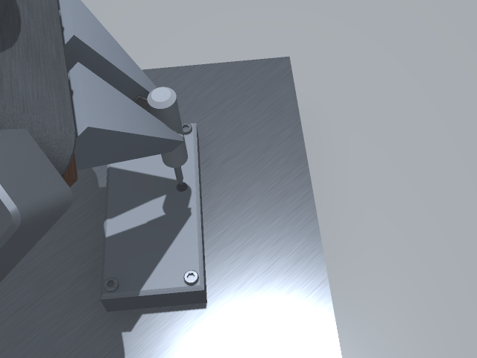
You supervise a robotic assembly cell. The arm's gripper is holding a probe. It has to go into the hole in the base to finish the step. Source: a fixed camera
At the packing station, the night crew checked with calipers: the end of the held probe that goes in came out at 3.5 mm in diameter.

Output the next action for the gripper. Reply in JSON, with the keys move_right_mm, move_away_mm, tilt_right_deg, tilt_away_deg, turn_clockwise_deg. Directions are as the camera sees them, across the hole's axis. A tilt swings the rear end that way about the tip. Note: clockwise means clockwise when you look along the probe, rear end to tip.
{"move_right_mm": 0.1, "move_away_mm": -0.8, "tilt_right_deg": 0, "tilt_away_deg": 0, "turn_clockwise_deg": 0}
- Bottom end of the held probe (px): [181, 184]
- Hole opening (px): [181, 186]
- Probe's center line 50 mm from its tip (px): [166, 120]
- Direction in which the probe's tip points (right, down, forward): [0.05, 0.56, 0.83]
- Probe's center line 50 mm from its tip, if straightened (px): [166, 120]
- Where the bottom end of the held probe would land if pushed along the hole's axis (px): [181, 185]
